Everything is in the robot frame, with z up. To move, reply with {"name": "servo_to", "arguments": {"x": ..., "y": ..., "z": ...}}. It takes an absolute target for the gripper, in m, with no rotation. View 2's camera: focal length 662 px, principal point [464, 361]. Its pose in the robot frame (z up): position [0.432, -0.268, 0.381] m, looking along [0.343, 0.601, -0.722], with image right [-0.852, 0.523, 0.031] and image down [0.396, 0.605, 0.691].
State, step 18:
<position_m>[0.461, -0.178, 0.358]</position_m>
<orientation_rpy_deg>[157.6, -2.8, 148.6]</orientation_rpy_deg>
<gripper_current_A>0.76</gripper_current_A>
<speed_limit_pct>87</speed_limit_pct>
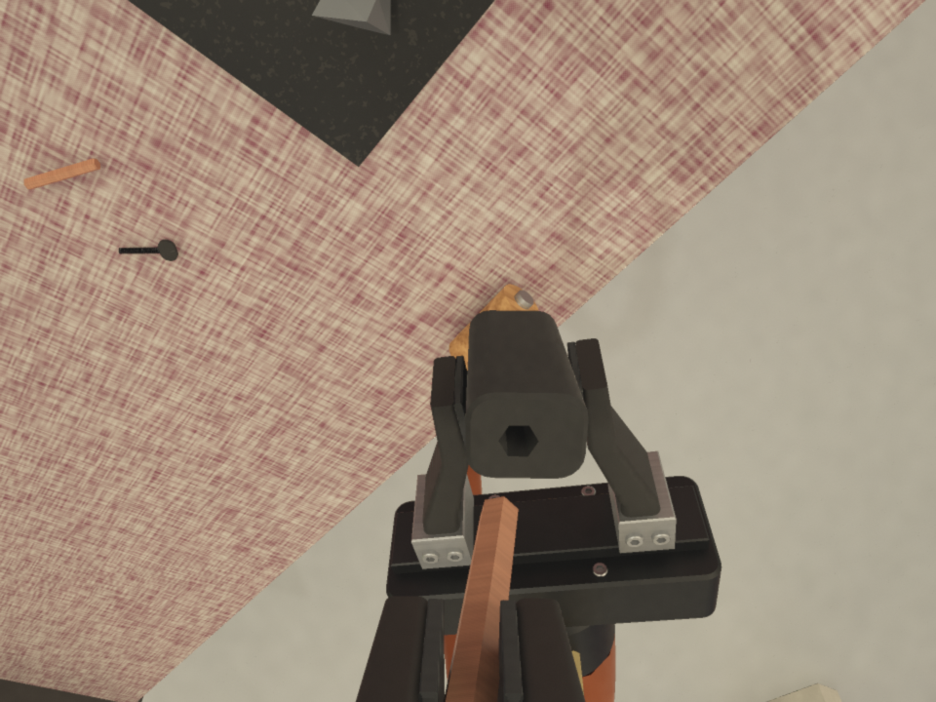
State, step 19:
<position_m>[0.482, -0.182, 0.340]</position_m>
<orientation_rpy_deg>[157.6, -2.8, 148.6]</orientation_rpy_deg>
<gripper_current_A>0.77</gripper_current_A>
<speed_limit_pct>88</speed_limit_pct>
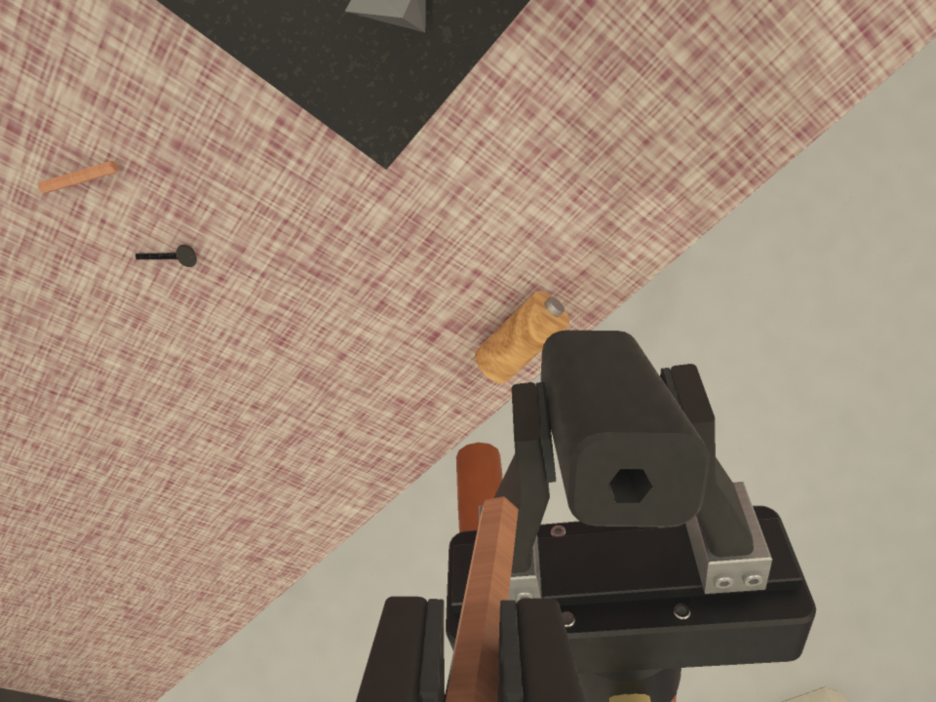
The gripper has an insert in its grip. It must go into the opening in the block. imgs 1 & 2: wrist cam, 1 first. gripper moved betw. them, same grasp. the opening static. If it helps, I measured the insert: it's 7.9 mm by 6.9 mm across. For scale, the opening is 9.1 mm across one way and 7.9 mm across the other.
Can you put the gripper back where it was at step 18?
{"name": "servo_to", "arguments": {"x": 0.461, "y": -0.178, "z": 0.358}}
